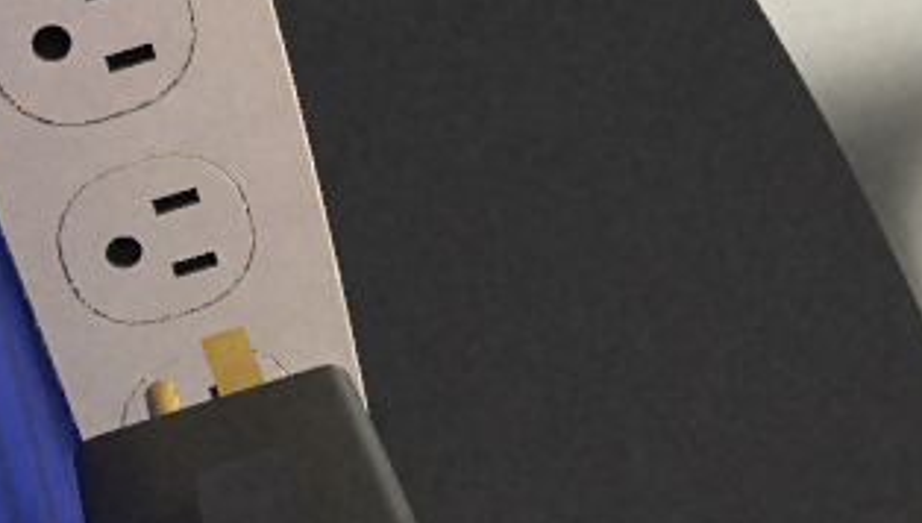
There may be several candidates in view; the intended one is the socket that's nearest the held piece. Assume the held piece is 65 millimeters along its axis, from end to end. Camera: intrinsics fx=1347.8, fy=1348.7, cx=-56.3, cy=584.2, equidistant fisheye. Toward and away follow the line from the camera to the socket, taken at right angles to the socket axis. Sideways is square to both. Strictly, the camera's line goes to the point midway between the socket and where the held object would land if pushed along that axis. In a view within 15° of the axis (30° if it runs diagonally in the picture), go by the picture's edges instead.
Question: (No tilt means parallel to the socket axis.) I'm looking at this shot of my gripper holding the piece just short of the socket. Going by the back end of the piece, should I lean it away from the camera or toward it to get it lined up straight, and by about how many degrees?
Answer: Toward the camera, 3.0°
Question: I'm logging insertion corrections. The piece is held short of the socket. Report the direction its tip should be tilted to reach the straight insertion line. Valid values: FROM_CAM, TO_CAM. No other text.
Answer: FROM_CAM
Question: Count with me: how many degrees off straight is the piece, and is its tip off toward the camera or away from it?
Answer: 3.0 degrees, toward the camera.
